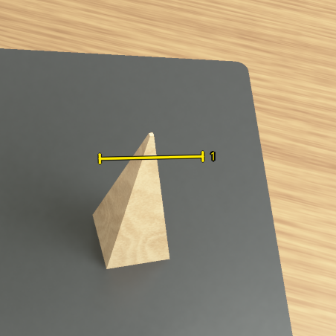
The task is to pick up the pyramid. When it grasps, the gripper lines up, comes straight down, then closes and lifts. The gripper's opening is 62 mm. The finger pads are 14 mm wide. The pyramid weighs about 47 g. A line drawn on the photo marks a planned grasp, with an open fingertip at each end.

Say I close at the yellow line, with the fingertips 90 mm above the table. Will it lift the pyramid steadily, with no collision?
Yes.
